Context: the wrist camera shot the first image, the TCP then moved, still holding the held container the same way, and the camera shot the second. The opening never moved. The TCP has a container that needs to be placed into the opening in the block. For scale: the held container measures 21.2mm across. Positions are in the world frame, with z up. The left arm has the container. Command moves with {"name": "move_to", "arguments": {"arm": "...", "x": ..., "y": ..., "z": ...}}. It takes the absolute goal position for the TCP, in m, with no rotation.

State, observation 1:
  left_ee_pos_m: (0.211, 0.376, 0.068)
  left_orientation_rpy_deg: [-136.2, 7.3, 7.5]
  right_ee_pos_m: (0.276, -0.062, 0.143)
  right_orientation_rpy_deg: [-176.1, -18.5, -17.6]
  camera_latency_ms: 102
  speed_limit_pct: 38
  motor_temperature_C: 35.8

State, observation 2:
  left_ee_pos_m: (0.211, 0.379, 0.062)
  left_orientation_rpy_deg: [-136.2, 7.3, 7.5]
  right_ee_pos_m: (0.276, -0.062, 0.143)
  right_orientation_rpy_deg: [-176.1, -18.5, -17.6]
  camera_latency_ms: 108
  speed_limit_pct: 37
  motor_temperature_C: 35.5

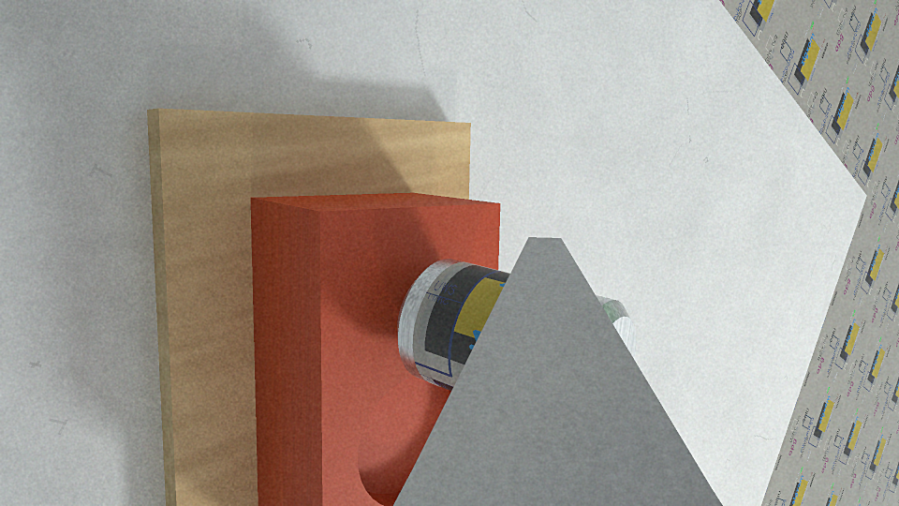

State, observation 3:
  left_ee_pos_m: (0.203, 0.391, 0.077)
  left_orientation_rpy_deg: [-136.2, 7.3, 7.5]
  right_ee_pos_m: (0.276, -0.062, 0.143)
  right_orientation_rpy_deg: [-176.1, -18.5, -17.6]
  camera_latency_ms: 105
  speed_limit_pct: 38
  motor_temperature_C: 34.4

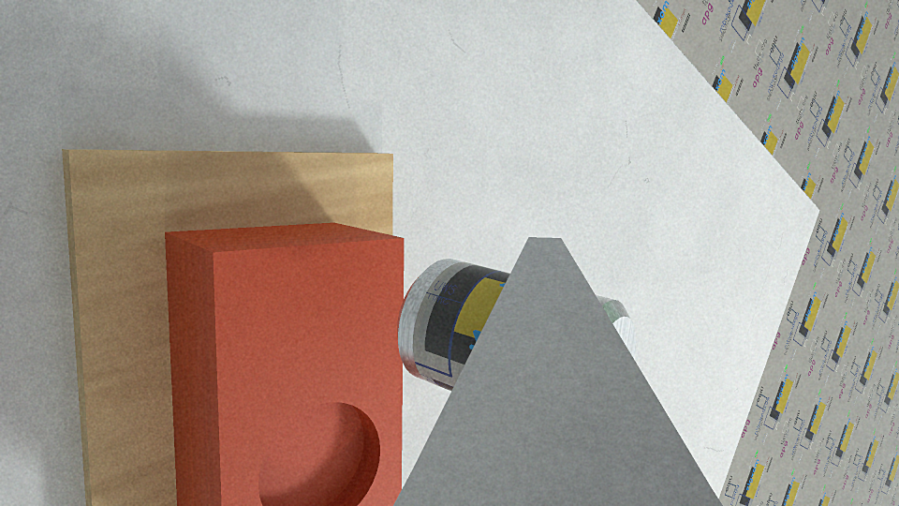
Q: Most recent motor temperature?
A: 34.4 C
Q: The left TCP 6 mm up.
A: {"name": "move_to", "arguments": {"arm": "left", "x": 0.203, "y": 0.391, "z": 0.083}}
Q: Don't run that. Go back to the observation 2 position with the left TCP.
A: {"name": "move_to", "arguments": {"arm": "left", "x": 0.211, "y": 0.379, "z": 0.062}}
